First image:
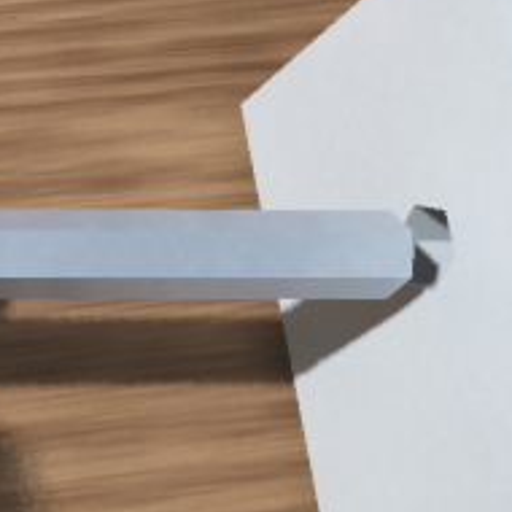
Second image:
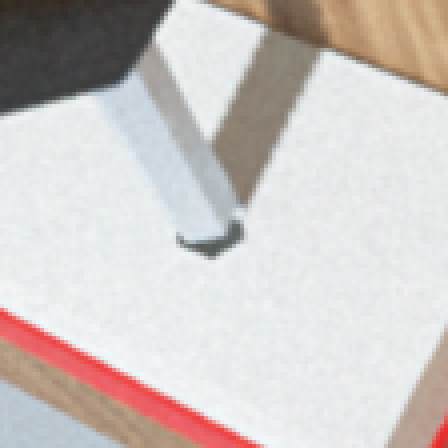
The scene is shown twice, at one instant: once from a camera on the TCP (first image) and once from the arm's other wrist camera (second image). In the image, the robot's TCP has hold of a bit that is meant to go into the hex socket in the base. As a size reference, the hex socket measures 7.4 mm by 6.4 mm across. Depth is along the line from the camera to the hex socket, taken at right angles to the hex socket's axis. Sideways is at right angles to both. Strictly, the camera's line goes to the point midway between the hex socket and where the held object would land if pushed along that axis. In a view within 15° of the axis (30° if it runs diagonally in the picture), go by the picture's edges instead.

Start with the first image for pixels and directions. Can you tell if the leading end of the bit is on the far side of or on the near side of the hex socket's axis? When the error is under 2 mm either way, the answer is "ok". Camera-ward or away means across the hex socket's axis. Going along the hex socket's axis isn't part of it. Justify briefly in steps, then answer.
The first image: leading end at [393, 254], hex socket at [424, 247]
The second image: leading end at [201, 210], hex socket at [210, 224]
Let g be the gap along the axis, d the offset away from the first image's camera, and s the offset downward in the first image
s ≈ 0.6 mm
In the first image it looks 2.1 mm out along the axis: 0.82 g + 0.58 d = 2.1
In the second image it looks 0.0 mm across the axis (right is positive): 0.98 d - 0.22 s = 0.0
Solving: g = 2.5 mm, d = 0.1 mm
=> ok
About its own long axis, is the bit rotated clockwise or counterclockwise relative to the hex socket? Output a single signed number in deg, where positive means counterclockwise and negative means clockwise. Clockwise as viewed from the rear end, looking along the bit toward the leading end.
-21
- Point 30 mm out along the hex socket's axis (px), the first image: [61, 245]
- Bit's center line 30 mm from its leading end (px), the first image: [28, 254]
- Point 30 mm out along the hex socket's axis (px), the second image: [138, 98]
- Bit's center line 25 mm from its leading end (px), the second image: [141, 103]
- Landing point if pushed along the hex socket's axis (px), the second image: [207, 219]
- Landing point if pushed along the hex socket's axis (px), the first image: [423, 254]
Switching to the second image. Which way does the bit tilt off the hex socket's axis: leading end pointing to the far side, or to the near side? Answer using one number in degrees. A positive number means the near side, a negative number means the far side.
0
